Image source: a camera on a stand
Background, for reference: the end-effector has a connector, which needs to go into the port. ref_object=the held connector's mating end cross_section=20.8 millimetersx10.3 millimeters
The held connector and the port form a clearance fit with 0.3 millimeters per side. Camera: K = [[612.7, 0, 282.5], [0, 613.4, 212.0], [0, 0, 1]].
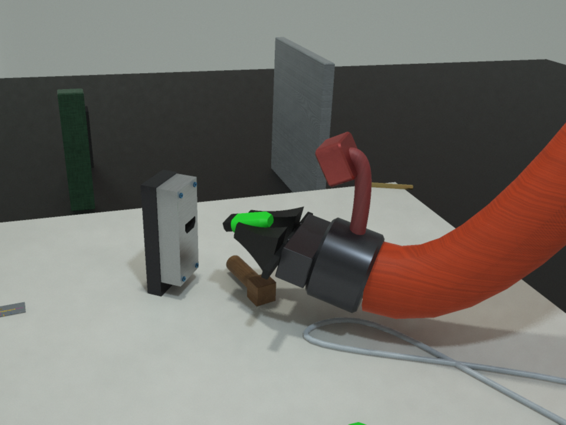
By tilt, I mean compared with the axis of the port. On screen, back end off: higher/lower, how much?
Higher, 13°
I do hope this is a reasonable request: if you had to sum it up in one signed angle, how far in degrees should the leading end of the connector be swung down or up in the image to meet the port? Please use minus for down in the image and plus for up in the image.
+13°
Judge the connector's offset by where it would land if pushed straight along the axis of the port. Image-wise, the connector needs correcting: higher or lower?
Lower
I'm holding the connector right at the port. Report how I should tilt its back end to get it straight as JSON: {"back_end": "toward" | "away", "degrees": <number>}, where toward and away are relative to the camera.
{"back_end": "away", "degrees": 6}
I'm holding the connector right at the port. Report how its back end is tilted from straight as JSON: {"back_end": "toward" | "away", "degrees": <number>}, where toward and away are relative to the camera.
{"back_end": "toward", "degrees": 6}
